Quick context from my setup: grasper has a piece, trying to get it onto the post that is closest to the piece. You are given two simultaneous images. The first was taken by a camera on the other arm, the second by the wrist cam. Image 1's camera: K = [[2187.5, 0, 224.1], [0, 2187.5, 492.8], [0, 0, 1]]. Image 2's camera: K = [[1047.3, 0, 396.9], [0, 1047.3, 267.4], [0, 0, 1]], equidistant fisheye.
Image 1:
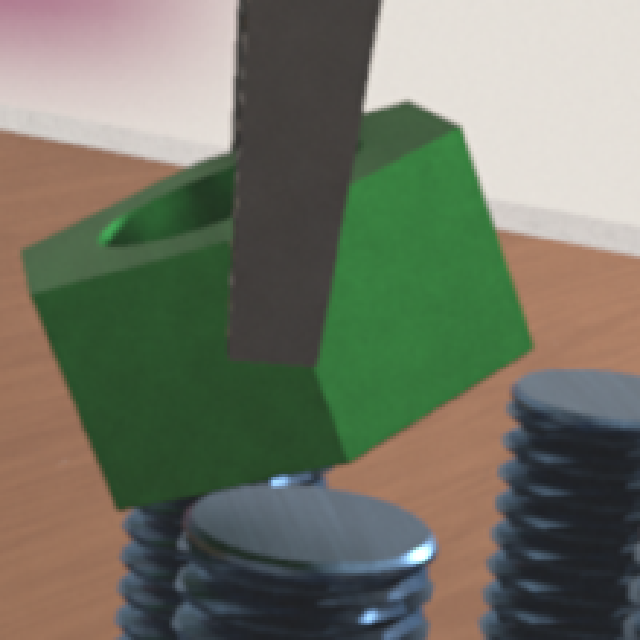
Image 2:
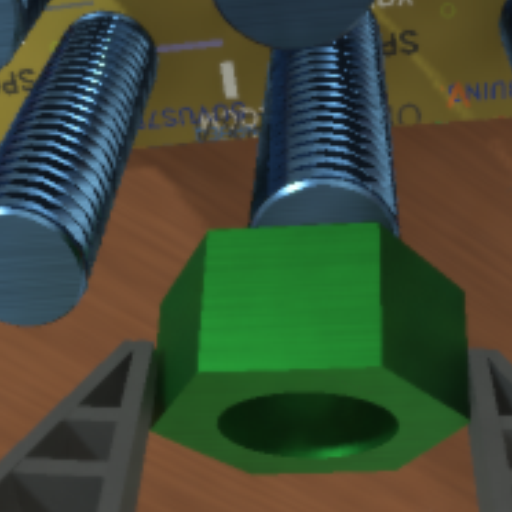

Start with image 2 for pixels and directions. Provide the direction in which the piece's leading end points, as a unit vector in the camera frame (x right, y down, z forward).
[-0.02, -0.87, 0.50]
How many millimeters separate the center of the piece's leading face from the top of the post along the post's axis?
10.7 mm
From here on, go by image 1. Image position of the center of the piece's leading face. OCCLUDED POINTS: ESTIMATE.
(306, 402)
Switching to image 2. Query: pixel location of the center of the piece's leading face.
(310, 295)
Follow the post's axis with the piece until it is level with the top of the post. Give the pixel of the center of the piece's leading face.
(311, 253)
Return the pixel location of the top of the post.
(323, 246)
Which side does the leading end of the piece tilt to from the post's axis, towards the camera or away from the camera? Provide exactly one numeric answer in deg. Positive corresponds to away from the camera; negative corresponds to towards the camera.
-25
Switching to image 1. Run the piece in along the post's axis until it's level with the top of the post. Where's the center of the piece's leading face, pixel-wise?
(295, 514)
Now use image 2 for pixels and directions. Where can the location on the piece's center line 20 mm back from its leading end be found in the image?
(308, 425)
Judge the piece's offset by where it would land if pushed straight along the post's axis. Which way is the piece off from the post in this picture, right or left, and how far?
Left, 1.9 mm
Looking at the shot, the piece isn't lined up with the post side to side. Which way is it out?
Left
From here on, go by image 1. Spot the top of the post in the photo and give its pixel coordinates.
(310, 521)
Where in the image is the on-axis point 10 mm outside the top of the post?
(321, 416)
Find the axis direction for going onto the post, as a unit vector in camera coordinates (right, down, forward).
[-0.08, 0.95, 0.31]
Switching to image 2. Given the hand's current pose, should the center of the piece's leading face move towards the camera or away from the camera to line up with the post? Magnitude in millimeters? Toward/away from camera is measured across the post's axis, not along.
Towards, 1.3 mm
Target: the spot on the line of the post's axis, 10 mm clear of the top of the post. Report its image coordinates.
(323, 285)
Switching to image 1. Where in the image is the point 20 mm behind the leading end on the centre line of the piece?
(230, 195)
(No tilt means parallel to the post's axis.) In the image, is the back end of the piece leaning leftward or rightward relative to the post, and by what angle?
Leftward, 25°
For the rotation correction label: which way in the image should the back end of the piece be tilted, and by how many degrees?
Right, 25°
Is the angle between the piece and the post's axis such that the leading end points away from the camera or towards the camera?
Away
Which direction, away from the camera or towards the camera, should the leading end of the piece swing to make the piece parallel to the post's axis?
Towards
